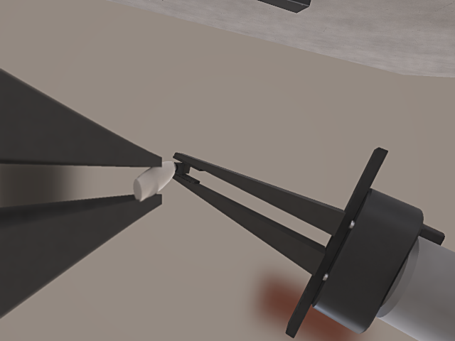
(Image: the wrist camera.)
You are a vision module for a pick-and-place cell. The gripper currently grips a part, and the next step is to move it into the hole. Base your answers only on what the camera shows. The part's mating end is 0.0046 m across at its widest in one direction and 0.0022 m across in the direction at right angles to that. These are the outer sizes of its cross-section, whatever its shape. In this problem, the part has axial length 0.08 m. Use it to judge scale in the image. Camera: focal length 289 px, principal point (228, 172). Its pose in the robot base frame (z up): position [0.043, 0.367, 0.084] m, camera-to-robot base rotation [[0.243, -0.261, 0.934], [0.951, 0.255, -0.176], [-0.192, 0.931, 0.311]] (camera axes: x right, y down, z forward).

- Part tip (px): (174, 166)
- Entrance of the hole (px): (176, 168)
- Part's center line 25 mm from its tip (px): (166, 171)
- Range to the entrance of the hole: 20.3 cm
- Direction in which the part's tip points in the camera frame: [-0.02, -0.12, 0.99]
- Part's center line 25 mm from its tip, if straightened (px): (157, 166)
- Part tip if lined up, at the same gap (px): (166, 168)
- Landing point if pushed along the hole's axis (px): (183, 167)
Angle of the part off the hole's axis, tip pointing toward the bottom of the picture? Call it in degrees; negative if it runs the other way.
-6
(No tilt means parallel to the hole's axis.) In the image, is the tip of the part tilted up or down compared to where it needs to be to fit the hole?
up
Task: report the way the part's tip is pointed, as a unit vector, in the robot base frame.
[0.95, -0.23, 0.20]
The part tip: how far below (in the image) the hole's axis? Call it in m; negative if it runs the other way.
-0.0008
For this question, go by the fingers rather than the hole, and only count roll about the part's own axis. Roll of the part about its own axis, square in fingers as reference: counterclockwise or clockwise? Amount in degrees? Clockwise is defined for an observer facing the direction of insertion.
Hard to tell from this view: somewhere between 18° clockwise and 20° counterclockwise. A closer look or another angle would help.
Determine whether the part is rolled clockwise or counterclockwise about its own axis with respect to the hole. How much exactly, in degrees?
Hard to tell from this view: somewhere between 1° clockwise and 36° counterclockwise. A closer look or another angle would help.
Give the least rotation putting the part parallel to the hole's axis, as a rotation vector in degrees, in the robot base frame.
[-3, -3, 13]
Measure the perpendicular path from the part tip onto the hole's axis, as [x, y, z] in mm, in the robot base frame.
[-0.5, -5.0, 2.0]
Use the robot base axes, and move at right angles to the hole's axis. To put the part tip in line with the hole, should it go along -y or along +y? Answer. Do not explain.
-y
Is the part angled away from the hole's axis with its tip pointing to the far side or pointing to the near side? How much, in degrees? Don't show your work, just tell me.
Far side, 12°
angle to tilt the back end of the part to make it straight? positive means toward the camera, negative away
-12°
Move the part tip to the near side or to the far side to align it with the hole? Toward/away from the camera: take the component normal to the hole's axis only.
Far side
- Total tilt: 14°
